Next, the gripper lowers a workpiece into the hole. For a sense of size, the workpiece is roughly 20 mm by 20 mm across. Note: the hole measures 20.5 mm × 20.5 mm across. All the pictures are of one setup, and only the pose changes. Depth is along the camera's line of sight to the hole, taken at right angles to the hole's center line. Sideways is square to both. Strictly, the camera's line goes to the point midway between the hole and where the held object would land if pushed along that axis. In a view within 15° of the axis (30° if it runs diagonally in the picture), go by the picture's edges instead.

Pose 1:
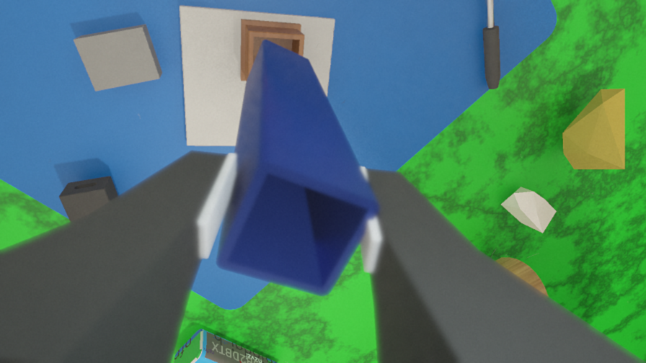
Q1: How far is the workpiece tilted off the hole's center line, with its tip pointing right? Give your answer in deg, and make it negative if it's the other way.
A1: 6
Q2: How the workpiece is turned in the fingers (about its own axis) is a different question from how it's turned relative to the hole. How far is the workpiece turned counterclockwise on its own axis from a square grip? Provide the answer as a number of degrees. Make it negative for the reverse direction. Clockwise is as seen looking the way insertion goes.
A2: -19
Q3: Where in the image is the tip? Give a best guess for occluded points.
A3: [277, 73]
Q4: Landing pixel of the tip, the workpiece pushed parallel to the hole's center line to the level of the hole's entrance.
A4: [270, 60]

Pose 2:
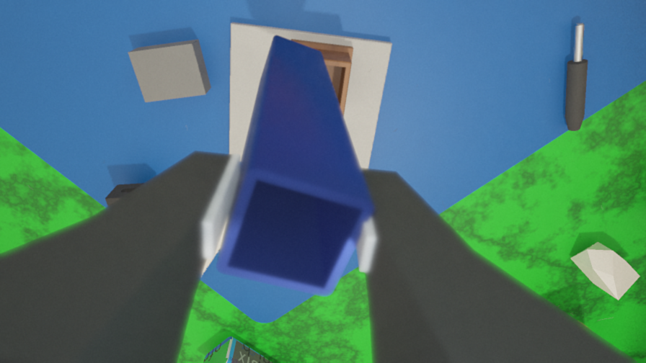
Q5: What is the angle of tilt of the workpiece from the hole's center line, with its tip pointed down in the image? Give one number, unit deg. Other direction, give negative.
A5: 0
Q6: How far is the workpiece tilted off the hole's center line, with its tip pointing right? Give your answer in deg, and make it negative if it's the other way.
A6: -4
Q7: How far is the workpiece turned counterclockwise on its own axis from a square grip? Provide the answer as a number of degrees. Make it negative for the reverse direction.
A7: -14
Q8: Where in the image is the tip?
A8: [290, 67]
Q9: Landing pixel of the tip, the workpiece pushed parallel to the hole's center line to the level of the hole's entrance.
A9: [292, 63]

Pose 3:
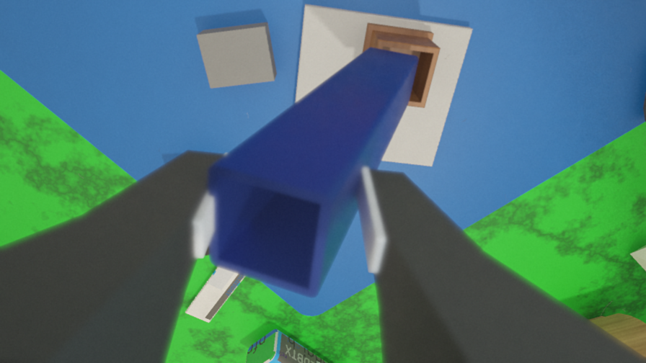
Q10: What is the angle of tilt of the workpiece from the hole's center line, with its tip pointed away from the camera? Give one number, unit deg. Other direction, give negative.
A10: 13
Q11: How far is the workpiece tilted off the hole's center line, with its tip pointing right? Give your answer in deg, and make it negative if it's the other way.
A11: 14
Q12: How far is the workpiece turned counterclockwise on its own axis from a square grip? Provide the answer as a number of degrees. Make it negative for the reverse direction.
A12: 0
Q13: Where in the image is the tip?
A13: [387, 77]
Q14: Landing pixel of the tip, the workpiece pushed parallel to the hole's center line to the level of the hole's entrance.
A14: [385, 73]

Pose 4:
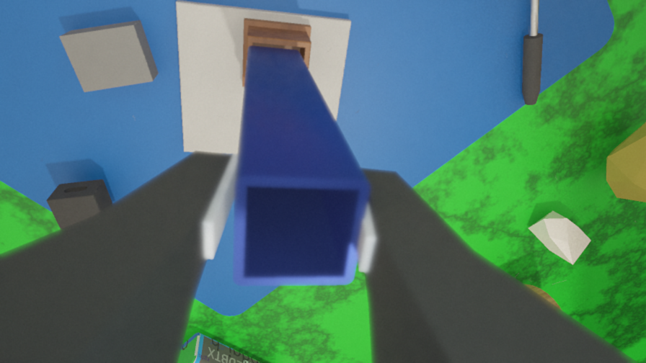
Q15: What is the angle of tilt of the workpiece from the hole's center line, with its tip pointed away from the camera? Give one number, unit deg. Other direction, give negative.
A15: 4
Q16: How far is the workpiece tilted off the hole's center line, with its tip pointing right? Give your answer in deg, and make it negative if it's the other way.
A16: -1
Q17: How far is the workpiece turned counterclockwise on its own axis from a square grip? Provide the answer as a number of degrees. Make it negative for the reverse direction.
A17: 0
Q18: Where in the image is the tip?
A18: [272, 73]
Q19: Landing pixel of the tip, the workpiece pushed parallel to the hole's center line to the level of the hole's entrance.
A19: [272, 72]

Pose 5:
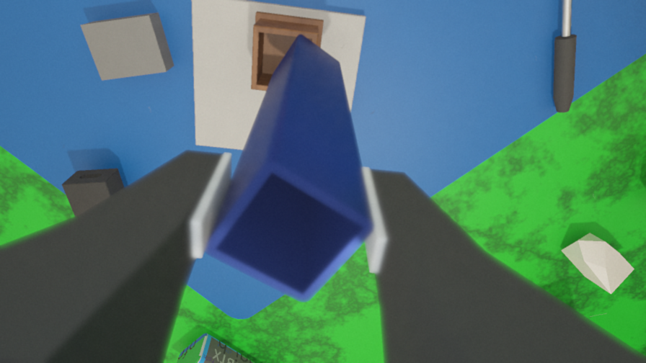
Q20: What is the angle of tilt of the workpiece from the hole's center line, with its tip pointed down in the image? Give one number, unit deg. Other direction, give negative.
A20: 0
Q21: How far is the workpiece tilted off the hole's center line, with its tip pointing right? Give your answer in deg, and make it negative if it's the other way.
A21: 0
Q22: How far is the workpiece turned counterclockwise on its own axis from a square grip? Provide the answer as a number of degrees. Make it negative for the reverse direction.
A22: -29
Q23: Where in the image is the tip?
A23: [306, 69]
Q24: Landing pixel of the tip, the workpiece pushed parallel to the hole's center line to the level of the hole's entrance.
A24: [306, 69]

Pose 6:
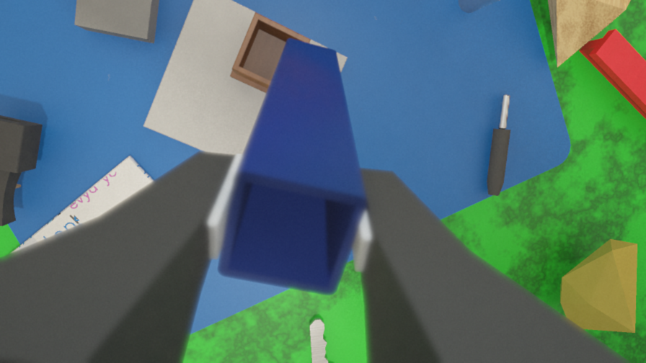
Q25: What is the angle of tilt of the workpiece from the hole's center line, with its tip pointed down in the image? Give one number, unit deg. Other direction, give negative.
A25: -19
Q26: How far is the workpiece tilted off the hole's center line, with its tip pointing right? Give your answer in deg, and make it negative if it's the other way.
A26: 7
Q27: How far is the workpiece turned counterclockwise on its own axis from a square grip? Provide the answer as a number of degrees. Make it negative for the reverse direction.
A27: -8
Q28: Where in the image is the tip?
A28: [306, 69]
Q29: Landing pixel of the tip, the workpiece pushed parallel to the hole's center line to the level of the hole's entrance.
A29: [304, 71]

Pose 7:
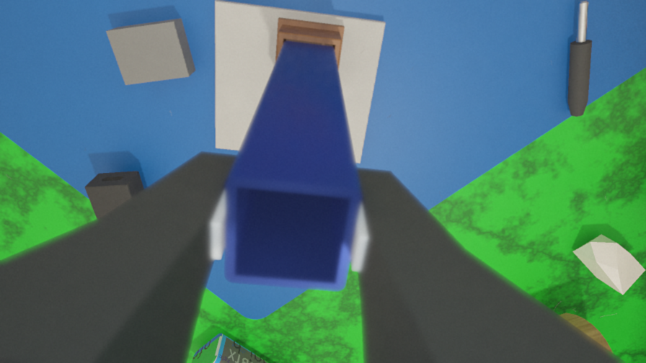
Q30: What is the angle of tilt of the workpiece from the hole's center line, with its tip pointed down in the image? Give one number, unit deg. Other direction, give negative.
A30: 0
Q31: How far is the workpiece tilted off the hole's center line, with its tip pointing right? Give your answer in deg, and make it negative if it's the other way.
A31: 0
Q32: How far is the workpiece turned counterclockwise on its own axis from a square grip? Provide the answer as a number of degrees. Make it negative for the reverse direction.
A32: 0
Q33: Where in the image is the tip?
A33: [306, 69]
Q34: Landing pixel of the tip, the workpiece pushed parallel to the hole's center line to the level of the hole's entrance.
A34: [306, 68]

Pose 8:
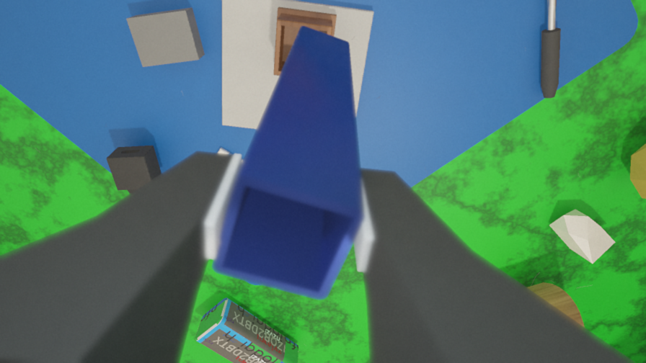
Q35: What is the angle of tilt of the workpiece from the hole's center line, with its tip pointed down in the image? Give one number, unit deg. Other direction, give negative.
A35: -2
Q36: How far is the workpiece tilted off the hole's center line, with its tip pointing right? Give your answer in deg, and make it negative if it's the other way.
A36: 2
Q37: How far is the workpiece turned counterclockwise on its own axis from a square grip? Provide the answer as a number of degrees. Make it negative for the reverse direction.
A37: -12
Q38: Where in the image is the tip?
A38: [317, 58]
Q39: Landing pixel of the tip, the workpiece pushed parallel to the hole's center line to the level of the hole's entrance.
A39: [319, 44]
